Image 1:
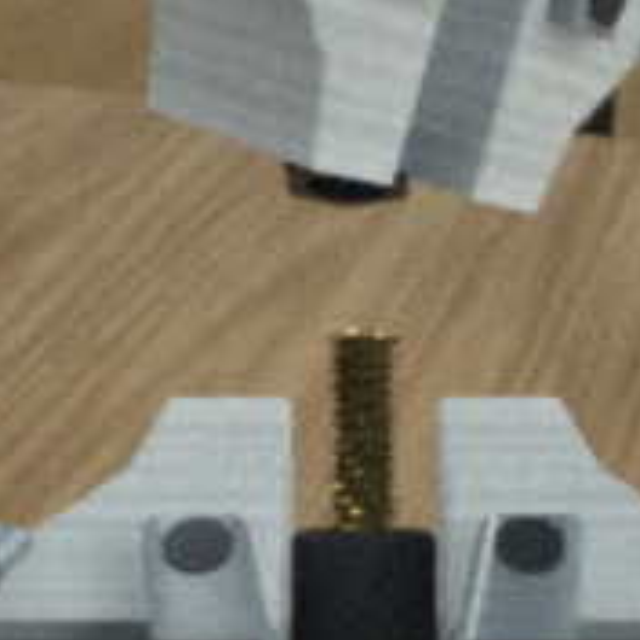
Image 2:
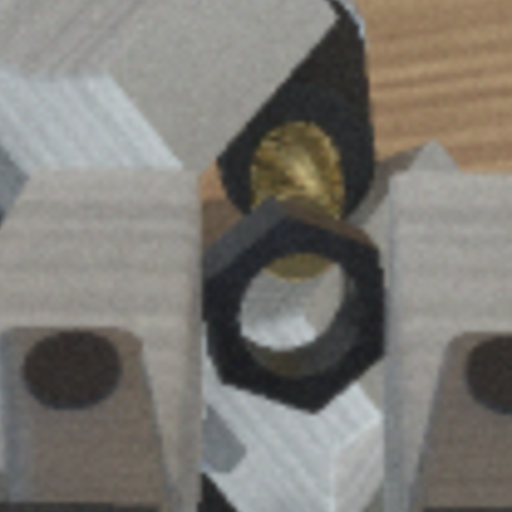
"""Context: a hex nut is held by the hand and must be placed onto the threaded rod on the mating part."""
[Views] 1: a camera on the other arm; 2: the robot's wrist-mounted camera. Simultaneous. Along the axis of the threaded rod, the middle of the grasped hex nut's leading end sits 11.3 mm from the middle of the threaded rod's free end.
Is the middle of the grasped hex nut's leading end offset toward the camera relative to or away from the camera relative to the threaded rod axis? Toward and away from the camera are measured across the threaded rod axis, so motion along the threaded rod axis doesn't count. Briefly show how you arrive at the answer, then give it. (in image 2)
Image 2: leading end at (284, 289), threaded rod at (295, 238)
Image 1: leading end at (346, 186), threaded rod at (363, 332)
Let g be the gap along the axis, d the offset away from image 2's camera, and s the offset to the right in image 2
s ≈ -0.6 mm
In image 2 it looks 2.8 mm out along the axis: 0.35 g + 0.94 d + 0.01 s = 2.8
In image 1 it looks 11.3 mm out along the axis: 1.0 g + 0.04 d - 0.05 s = 11.3
Solving: g = 11.3 mm, d = -1.2 mm
So: Toward
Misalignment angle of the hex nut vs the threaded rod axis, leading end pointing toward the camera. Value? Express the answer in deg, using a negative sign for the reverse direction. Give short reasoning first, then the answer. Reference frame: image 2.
Leading end at (284, 289)
10 mm back along its center line: (318, 342)
If it were straight, that would be at (282, 362)
The difference has a component of 18.5 px toward the camera
At about 18.53 px/mm, that's 18.5 / 18.53 = 1.0 mm
Its back end leans asin(1.0 / 10) = 6° that way, so its leading end points away from the camera
So: -6
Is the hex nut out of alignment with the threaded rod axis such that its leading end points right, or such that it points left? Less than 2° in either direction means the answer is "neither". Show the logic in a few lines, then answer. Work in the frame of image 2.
Leading end at (284, 289)
10 mm back along its center line: (318, 342)
If it were straight, that would be at (282, 362)
The difference has a component of 35.3 px right
At about 19.33 px/mm, that's 35.3 / 19.33 = 1.8 mm
Its back end leans asin(1.8 / 10) = 10° that way, so its leading end points left
So: Left
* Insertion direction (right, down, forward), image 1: [0.00, 0.98, -0.22]
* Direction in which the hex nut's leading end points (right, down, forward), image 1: [-0.04, 0.91, -0.42]
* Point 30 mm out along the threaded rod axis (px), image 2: (293, 460)
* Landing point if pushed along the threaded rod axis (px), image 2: (285, 219)
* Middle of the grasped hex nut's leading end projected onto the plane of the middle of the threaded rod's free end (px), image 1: (346, 332)
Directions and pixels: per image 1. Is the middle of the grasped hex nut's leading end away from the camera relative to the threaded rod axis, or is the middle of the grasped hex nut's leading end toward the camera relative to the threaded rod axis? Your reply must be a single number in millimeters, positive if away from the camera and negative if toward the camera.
0.2
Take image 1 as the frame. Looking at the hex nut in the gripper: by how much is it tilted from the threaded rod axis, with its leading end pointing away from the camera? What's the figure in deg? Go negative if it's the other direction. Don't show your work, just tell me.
-12
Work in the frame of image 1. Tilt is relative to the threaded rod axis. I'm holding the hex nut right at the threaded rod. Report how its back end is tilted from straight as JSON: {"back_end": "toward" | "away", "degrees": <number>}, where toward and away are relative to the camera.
{"back_end": "away", "degrees": 12}
